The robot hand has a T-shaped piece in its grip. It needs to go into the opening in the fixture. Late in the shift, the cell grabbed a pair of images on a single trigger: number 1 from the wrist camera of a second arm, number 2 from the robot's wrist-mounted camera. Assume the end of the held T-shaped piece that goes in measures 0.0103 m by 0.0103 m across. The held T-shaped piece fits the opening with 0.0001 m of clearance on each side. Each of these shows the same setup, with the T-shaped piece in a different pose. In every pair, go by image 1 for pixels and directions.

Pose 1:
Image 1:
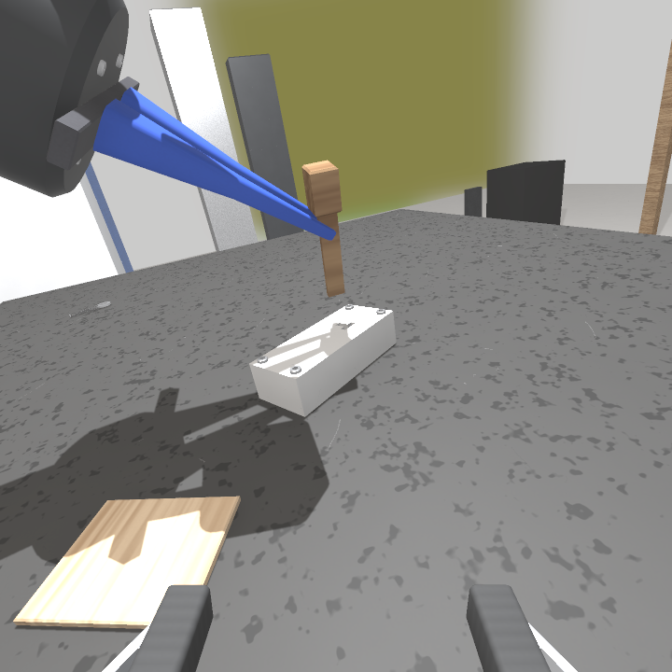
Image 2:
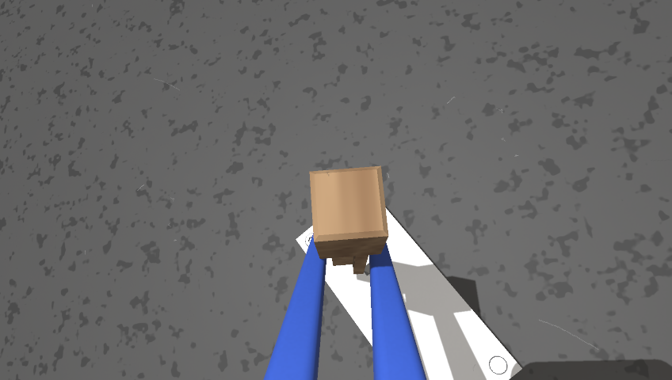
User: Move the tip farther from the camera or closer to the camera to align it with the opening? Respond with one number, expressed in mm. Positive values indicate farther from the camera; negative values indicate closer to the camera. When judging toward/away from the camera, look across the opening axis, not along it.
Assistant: -4.8
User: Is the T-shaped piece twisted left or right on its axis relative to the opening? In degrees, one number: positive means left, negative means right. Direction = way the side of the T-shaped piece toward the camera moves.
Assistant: 32
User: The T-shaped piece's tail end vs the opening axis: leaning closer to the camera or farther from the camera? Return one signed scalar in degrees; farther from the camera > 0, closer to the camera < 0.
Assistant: -15

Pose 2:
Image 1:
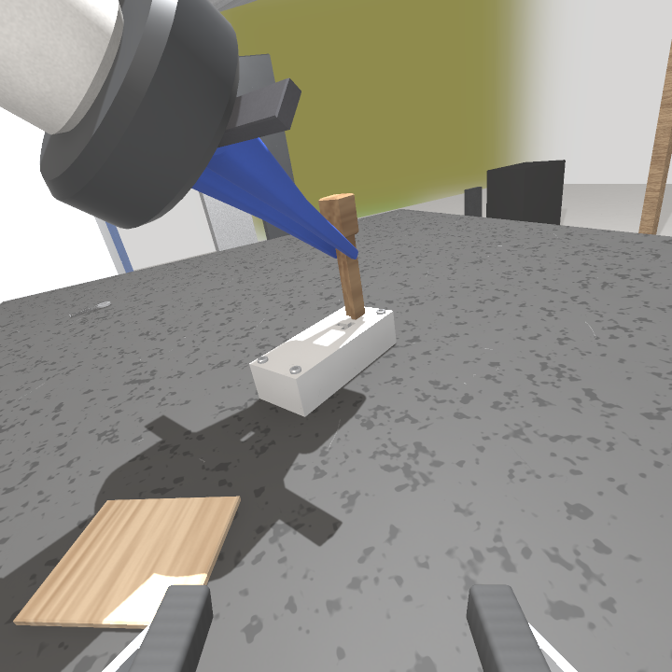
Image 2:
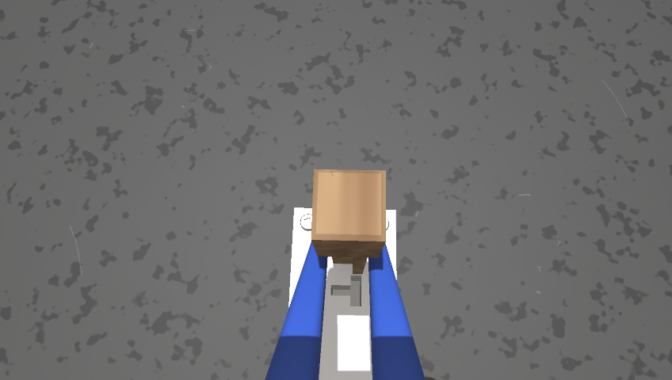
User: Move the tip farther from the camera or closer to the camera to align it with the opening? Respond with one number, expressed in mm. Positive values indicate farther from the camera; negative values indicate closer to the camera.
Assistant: -7.6
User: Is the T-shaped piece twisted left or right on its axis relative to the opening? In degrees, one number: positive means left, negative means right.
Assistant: 0
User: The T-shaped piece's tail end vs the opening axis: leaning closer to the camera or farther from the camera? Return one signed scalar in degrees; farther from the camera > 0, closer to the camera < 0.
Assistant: 0
